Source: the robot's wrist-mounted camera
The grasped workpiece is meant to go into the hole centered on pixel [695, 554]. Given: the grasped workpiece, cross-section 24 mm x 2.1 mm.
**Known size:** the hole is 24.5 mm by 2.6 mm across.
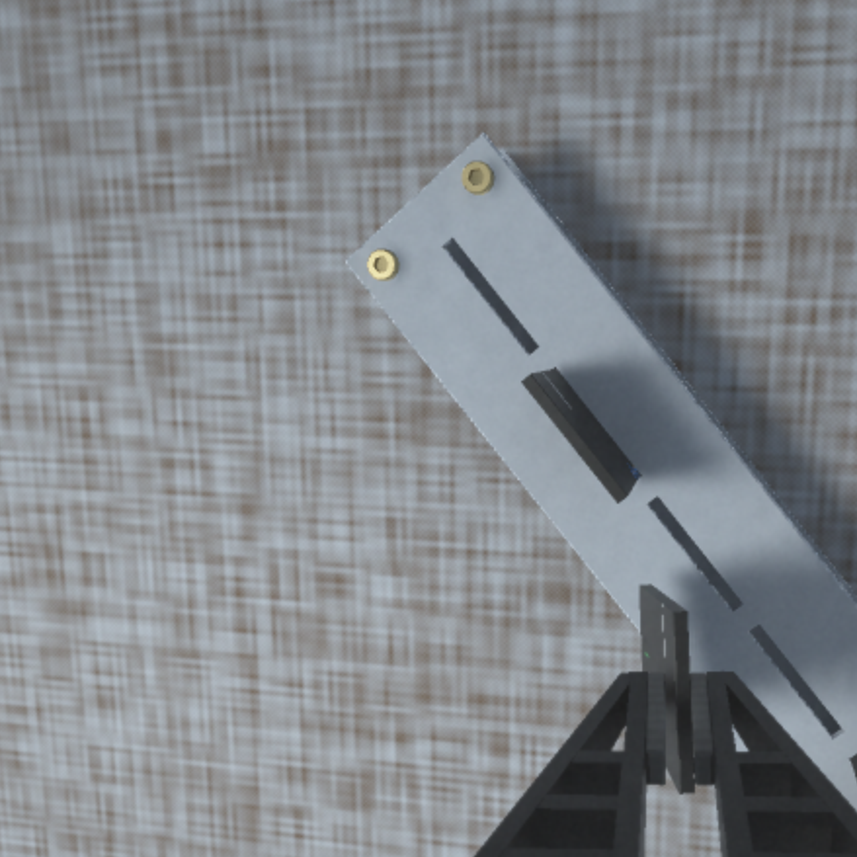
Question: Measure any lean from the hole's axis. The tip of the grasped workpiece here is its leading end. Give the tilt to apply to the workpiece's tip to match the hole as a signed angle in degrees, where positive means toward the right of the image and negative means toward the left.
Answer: +12°
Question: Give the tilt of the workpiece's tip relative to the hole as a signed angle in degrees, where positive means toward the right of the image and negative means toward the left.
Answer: -12°
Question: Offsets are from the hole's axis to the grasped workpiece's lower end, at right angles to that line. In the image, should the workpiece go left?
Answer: No
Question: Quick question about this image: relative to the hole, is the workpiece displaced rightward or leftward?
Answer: It's displaced leftward.
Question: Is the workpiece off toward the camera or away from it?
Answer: away
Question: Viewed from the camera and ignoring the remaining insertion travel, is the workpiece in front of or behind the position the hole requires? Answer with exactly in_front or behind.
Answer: behind
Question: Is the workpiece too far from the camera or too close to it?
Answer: Too far from the camera, by 16.8 mm.
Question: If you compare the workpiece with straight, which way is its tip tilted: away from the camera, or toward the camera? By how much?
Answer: Away from the camera, 13 degrees
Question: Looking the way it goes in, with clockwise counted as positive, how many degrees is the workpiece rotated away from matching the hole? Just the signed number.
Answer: +36
